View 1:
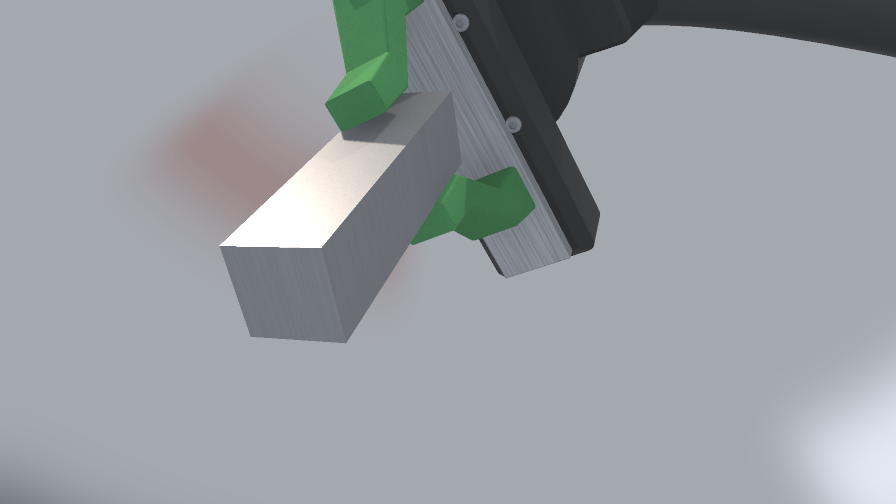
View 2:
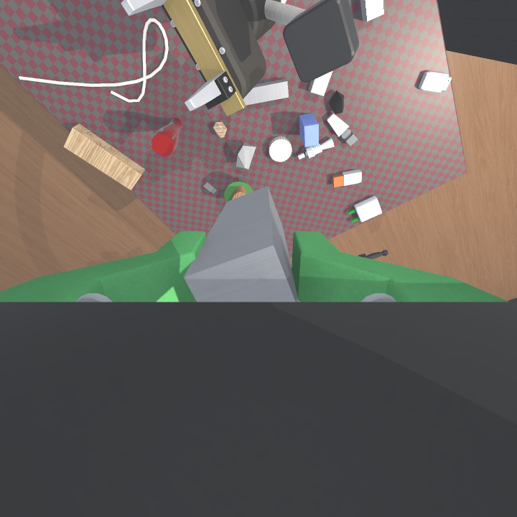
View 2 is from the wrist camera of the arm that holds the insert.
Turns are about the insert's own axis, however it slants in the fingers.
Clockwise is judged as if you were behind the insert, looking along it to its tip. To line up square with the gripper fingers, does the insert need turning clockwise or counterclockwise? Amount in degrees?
21.1 degrees clockwise

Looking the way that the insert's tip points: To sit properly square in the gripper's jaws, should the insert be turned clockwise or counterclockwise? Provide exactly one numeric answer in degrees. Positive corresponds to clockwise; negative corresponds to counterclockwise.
21.1

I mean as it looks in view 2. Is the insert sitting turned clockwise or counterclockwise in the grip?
counterclockwise

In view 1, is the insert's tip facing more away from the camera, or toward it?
toward

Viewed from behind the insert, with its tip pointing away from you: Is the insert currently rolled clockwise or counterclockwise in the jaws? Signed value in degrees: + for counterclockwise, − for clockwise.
21.1
